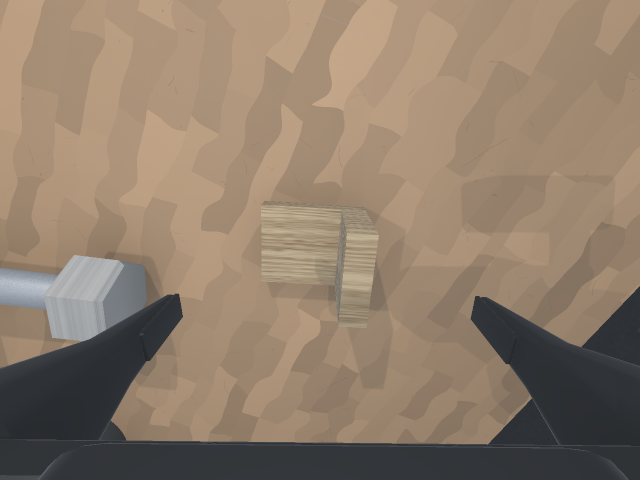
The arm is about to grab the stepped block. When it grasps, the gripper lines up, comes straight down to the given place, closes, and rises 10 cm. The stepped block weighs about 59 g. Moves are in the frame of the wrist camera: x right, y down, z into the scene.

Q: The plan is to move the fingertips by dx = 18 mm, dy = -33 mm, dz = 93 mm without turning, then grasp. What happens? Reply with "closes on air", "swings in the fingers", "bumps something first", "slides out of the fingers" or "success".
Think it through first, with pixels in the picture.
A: Open fingertips: [277, 222] and [427, 223]
Their height above the table: 26 mm
Way in: clear.
The fingers overlap it by 37 mm from their tips.
Width at the pads: 16 mm
Once gripped, the pads press on it head-on.
Weight: about 59 g
Center of mass: [330, 253], 28 mm horizontally from the middle of where it's gripped
The pads can hold that.
Answer: success

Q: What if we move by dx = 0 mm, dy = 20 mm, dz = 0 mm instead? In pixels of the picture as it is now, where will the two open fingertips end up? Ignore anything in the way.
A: [181, 365] and [472, 368]

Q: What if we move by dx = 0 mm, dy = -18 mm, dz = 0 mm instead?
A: [181, 251] and [472, 253]

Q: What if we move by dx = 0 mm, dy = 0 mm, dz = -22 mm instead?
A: [143, 323] and [514, 326]

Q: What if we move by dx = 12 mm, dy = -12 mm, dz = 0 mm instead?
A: [217, 268] and [508, 270]
